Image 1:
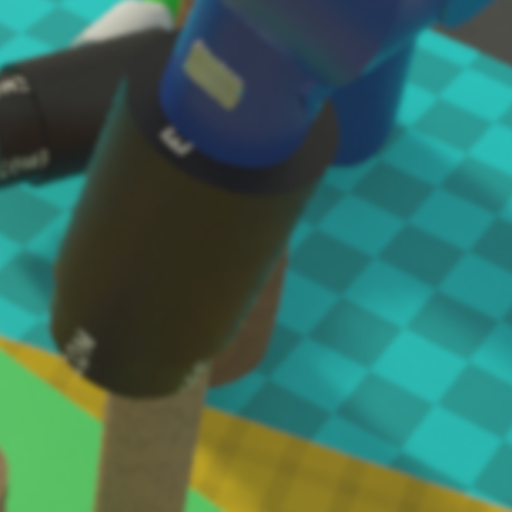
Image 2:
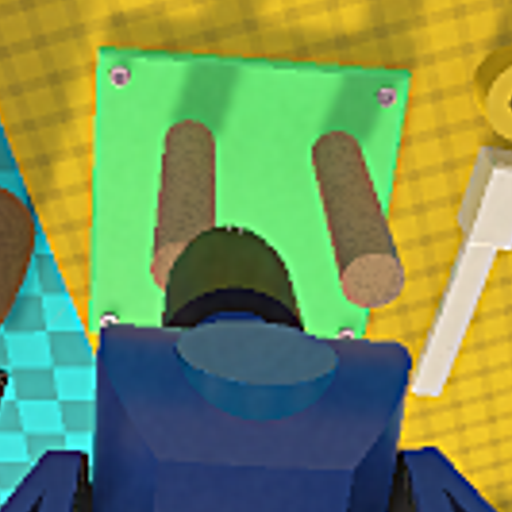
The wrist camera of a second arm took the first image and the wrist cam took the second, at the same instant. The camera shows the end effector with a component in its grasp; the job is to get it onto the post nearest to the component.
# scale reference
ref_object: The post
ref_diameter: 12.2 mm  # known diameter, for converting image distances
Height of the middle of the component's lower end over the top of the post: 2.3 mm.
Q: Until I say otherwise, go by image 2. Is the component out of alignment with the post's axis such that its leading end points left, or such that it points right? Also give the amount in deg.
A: left, 0.1°

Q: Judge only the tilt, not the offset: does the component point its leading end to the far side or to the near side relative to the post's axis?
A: far side

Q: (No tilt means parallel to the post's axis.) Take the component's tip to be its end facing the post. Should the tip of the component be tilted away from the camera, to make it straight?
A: No
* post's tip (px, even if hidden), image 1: x=168, y=306
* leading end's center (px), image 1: x=129, y=330
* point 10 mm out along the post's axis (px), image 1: x=177, y=244
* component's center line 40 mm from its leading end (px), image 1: x=240, y=92
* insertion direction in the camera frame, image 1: [-0.10, 0.70, 0.71]
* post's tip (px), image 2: x=183, y=270
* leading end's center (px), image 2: x=227, y=276
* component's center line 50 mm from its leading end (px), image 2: x=236, y=395
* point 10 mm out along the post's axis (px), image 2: x=182, y=299
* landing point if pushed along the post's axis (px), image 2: x=227, y=269
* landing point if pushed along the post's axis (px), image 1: x=127, y=344
